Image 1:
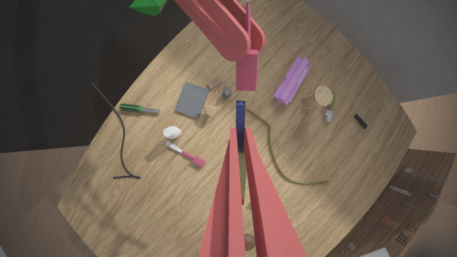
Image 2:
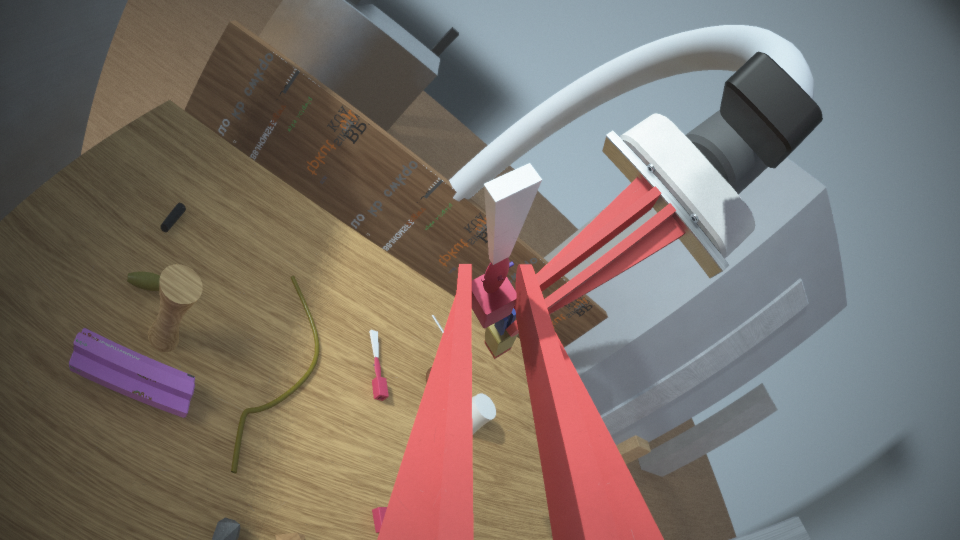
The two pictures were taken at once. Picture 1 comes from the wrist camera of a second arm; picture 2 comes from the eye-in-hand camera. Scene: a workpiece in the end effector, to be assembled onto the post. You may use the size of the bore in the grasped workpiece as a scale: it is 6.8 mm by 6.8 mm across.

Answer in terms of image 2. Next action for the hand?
Shift the workpiece 7.3 mm right and 0.5 mm up in the image. Then slide it straight on.
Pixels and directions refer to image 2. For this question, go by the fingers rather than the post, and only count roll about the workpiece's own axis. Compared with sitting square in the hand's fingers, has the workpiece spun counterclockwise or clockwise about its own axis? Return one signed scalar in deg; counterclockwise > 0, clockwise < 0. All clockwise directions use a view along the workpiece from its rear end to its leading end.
29
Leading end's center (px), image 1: (246, 86)
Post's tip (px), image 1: (240, 102)
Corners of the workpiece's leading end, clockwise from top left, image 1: (236, 82), (255, 83), (256, 91), (235, 90)
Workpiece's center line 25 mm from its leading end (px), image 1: (247, 49)
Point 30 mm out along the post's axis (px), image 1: (241, 57)
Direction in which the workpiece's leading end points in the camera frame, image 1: [0.01, 0.81, 0.59]
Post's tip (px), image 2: (506, 311)
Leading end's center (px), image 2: (489, 307)
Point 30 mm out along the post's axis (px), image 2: (512, 291)
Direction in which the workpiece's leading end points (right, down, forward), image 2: [-0.02, 0.34, 0.94]
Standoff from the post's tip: 8.5 mm
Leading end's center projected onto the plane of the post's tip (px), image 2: (489, 312)
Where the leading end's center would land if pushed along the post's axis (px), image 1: (245, 98)
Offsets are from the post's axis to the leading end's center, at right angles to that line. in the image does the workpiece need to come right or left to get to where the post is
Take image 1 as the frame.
left
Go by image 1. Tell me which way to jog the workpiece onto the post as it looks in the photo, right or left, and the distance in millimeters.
Left, 3.2 millimeters
